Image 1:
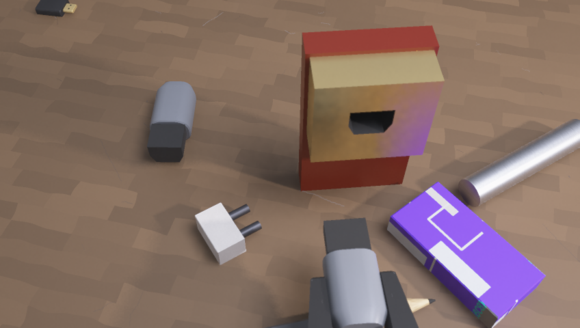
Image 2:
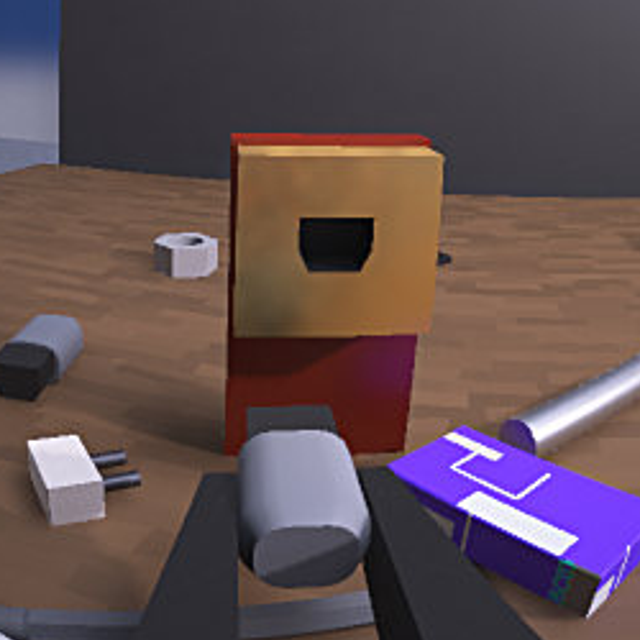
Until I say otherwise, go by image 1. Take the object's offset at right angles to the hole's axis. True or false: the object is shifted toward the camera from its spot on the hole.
False

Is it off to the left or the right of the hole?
left

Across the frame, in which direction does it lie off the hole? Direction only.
left

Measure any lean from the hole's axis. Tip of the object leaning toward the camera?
No

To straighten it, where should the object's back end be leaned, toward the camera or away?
It should be leaned away from the camera.
